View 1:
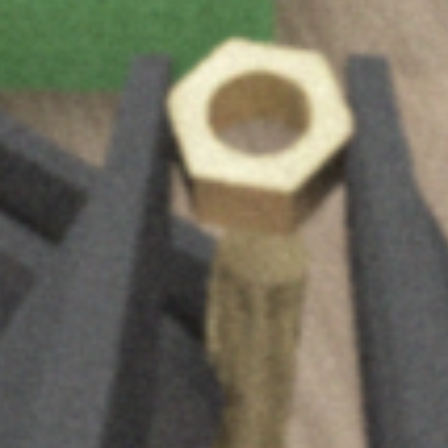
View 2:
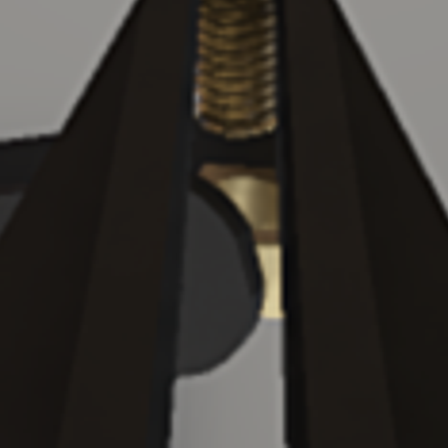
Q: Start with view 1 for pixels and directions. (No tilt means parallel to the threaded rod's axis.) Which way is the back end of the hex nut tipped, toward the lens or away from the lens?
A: Toward the lens
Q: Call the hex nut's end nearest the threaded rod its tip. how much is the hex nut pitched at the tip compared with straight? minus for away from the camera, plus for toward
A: -11°
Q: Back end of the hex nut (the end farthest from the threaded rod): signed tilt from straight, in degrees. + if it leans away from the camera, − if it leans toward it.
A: -11°
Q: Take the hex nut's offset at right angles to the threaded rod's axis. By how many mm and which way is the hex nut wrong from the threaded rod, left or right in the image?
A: 1 mm left
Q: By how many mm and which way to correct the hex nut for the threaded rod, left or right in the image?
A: 1 mm right
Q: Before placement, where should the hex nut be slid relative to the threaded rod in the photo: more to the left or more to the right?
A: It should be slid more to the right.
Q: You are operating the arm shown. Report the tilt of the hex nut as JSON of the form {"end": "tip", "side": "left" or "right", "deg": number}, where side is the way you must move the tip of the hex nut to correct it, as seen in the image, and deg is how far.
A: {"end": "tip", "side": "left", "deg": 3}
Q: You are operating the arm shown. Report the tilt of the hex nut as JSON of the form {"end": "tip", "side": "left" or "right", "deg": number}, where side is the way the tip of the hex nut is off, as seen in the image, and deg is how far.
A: {"end": "tip", "side": "right", "deg": 3}
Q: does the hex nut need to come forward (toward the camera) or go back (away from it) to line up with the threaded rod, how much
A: forward, 3 mm
